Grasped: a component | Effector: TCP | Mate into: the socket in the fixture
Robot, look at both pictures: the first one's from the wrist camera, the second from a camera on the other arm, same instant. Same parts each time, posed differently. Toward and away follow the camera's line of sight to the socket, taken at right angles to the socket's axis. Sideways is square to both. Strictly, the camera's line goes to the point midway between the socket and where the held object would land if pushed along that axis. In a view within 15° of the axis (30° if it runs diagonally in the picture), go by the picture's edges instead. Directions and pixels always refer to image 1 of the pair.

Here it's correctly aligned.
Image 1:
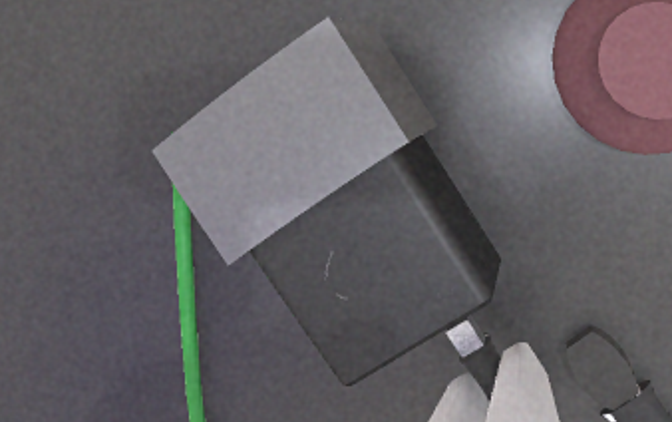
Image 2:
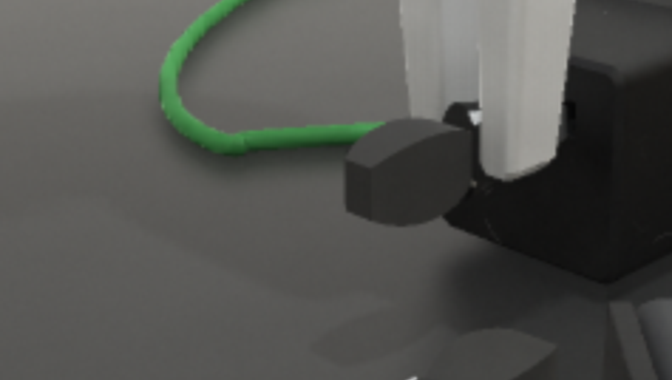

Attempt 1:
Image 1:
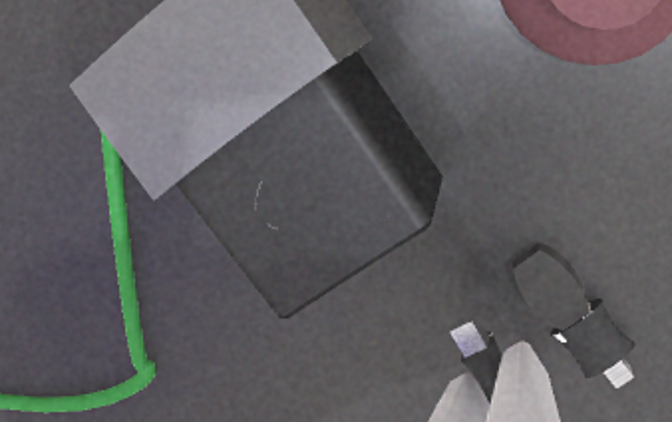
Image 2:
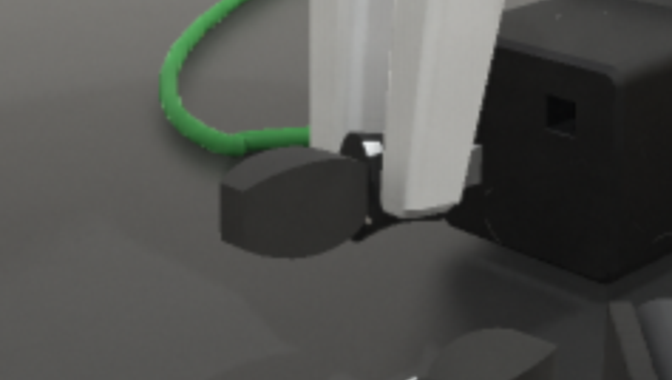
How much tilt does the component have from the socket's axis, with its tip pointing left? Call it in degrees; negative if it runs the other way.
-5

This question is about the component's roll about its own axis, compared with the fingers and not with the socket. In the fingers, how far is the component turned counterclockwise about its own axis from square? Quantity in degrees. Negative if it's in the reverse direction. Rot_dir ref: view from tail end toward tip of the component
5

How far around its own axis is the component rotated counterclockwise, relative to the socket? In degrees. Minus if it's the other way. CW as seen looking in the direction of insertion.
4

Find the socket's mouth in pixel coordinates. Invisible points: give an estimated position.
(391, 240)

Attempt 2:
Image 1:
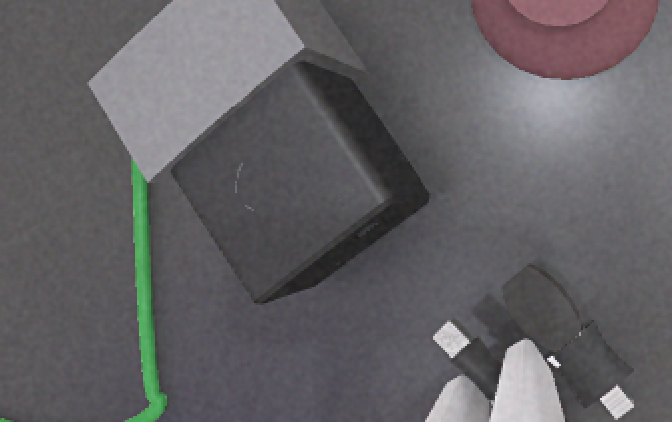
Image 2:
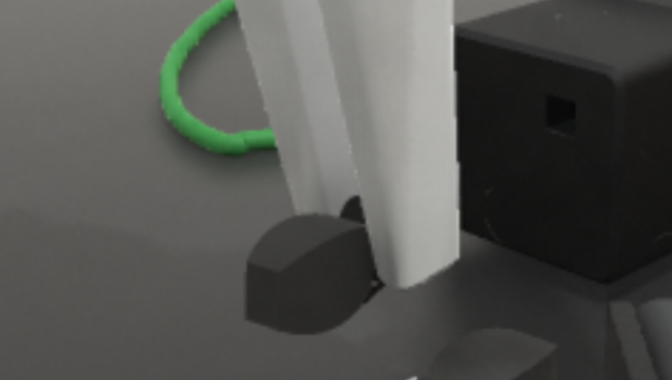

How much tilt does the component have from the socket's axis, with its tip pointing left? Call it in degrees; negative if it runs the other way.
9

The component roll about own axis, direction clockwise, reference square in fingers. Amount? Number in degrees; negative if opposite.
-1

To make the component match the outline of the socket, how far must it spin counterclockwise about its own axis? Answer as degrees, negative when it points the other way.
0

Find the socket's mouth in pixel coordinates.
(364, 231)

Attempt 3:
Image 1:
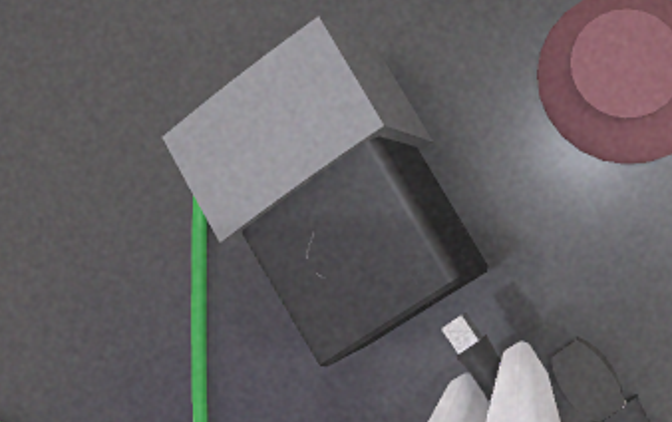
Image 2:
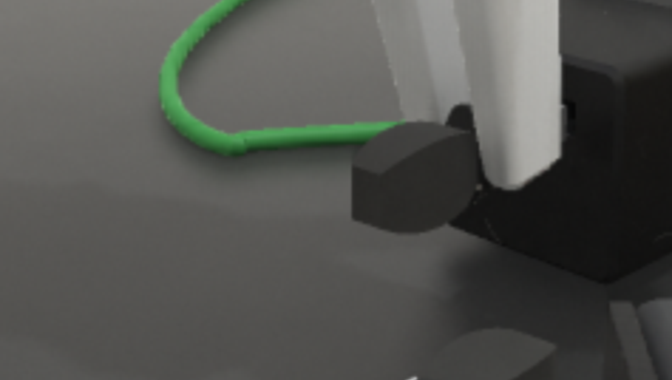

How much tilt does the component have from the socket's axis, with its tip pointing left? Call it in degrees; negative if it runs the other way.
3

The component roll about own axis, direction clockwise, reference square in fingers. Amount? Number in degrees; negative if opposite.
0

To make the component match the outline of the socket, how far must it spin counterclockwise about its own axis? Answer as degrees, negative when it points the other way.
0

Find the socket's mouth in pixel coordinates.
(429, 303)

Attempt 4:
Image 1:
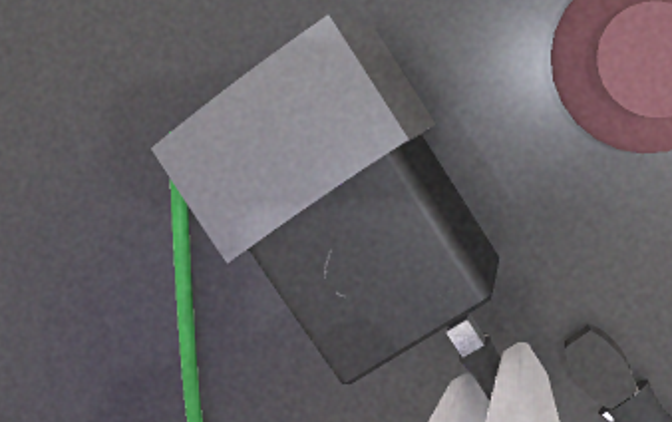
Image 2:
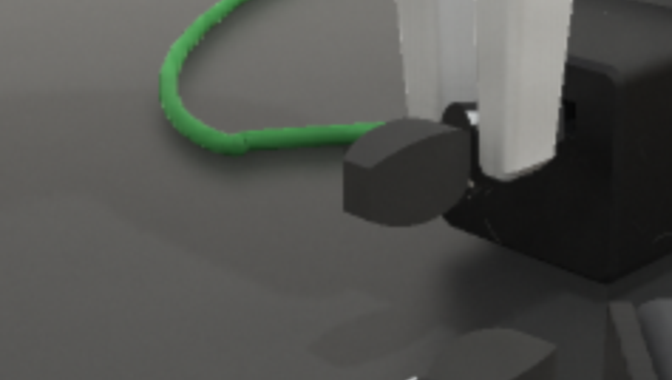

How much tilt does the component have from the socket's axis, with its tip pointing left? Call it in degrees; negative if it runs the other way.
0

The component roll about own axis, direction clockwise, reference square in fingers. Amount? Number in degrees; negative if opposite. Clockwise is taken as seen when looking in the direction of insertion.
1

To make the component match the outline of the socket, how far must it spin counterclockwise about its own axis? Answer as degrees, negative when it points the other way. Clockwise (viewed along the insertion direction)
0

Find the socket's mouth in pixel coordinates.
(452, 313)

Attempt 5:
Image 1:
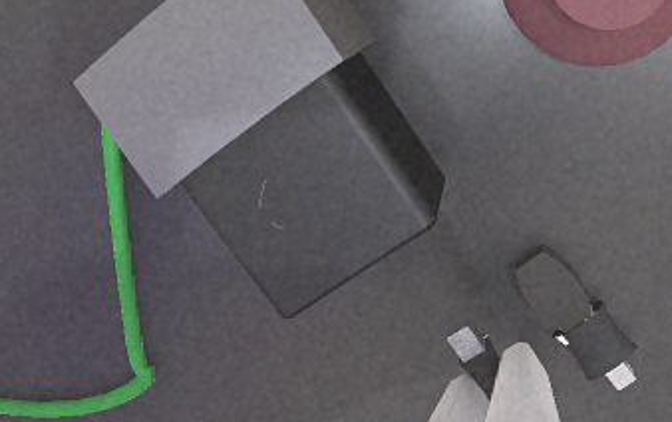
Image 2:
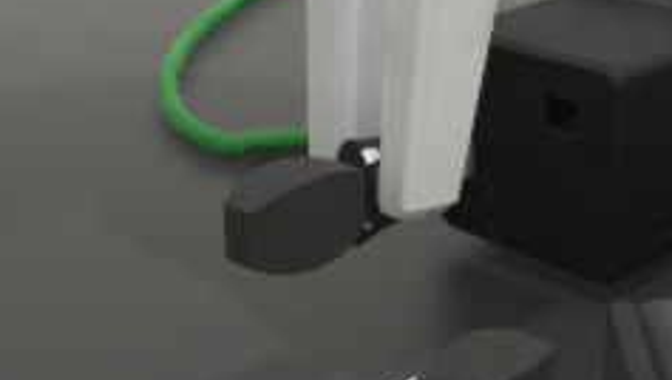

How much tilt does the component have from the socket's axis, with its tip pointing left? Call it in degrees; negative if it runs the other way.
0

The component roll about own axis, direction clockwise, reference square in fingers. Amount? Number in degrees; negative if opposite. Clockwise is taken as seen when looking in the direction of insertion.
0

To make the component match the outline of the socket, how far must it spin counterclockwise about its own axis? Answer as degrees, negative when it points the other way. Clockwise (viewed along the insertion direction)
0

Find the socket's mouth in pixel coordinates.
(395, 240)
